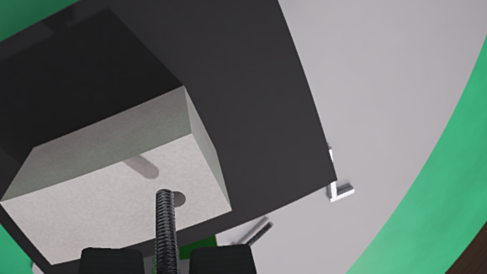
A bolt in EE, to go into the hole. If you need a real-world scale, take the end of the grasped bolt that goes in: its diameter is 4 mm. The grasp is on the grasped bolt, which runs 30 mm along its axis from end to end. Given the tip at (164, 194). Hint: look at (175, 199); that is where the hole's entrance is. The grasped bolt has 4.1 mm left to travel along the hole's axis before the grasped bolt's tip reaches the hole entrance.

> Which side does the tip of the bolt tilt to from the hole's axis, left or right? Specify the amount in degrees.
0.3° left
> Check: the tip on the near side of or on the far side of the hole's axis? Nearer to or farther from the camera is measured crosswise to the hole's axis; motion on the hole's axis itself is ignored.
Near side
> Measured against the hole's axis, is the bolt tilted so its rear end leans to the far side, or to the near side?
Far side
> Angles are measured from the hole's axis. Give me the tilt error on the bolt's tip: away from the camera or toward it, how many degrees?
Toward the camera, 7.9°
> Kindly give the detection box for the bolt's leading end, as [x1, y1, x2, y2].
[155, 188, 173, 200]
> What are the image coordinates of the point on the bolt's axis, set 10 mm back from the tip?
(165, 230)
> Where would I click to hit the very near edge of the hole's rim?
(174, 191)
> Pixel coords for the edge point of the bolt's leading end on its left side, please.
(155, 194)
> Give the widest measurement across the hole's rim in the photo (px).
22
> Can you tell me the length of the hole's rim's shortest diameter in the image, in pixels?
16
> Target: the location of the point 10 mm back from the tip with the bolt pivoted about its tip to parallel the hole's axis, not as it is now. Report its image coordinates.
(165, 225)
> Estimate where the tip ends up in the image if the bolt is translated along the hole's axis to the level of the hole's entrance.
(164, 183)
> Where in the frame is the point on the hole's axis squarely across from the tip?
(175, 210)
